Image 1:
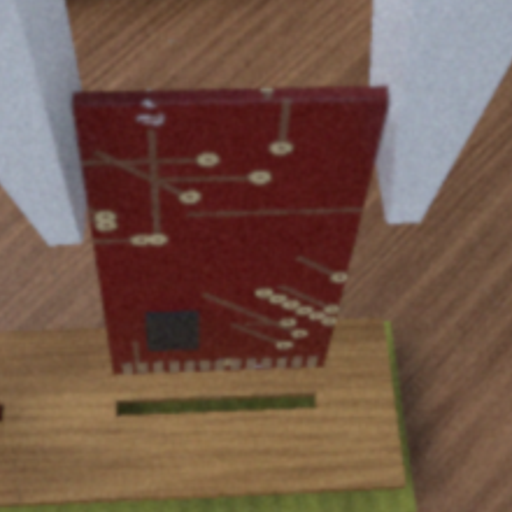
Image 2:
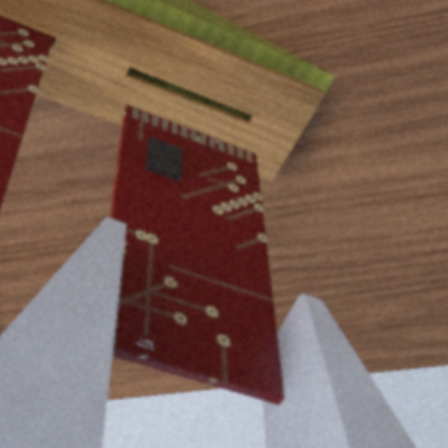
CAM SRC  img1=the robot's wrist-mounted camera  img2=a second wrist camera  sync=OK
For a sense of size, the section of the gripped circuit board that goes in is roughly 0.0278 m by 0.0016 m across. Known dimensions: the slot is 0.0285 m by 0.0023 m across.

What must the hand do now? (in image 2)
It's lined up and straight, so guide it straight in.
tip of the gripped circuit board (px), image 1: (218, 366)
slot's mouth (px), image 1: (217, 403)
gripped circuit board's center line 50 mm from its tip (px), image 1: (229, 164)
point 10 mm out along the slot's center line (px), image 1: (218, 377)
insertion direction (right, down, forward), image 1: [-0.05, 0.57, 0.82]
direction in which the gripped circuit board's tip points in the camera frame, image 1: [-0.05, 0.57, 0.82]
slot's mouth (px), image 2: (191, 96)
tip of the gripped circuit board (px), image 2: (191, 132)
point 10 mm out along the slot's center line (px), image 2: (191, 122)
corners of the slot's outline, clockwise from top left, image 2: (130, 67), (254, 116), (249, 124), (125, 76)
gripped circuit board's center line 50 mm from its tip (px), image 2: (191, 315)
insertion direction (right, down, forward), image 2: [-0.06, -0.51, 0.86]
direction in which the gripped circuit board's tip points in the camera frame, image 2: [-0.06, -0.51, 0.86]
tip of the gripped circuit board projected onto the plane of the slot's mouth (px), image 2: (191, 96)
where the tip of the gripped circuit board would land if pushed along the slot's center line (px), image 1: (217, 403)
